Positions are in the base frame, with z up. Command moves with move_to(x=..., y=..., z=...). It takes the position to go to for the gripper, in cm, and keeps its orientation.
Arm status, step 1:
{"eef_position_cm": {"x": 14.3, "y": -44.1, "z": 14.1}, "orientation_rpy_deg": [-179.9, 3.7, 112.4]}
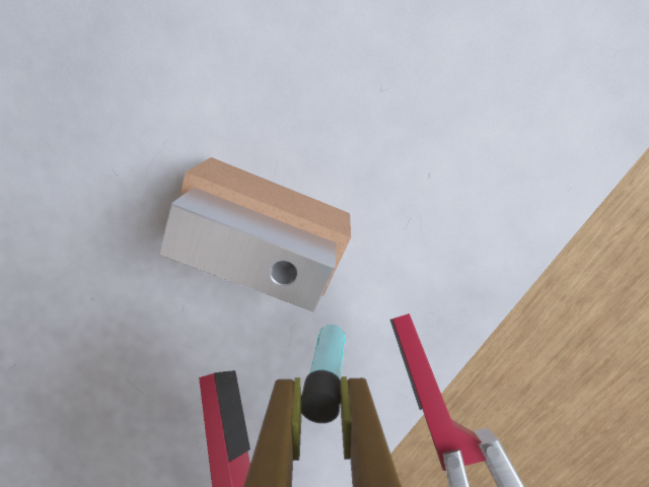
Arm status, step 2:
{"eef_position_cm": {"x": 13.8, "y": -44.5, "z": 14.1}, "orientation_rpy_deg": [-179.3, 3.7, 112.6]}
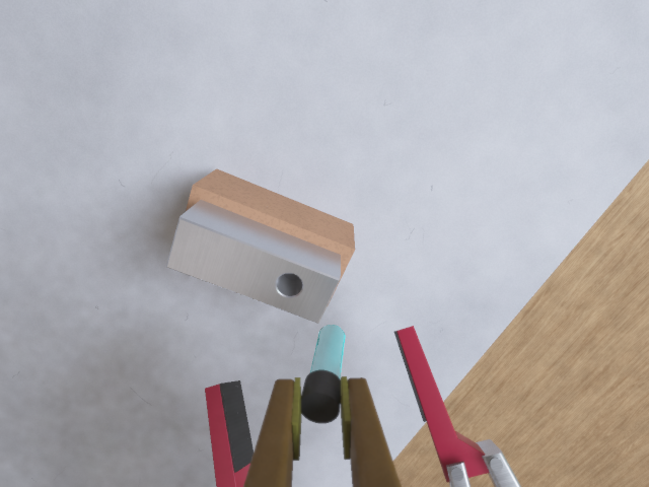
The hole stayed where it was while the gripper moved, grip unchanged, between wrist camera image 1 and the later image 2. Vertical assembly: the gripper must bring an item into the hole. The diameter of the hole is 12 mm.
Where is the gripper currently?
{"x": 13.8, "y": -44.5, "z": 14.1}
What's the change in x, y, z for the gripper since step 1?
{"x": -0.5, "y": -0.4, "z": 0.0}
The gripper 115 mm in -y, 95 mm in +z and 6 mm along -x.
move_to(x=13.2, y=-56.0, z=23.6)
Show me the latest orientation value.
[-179.3, 3.7, 112.6]
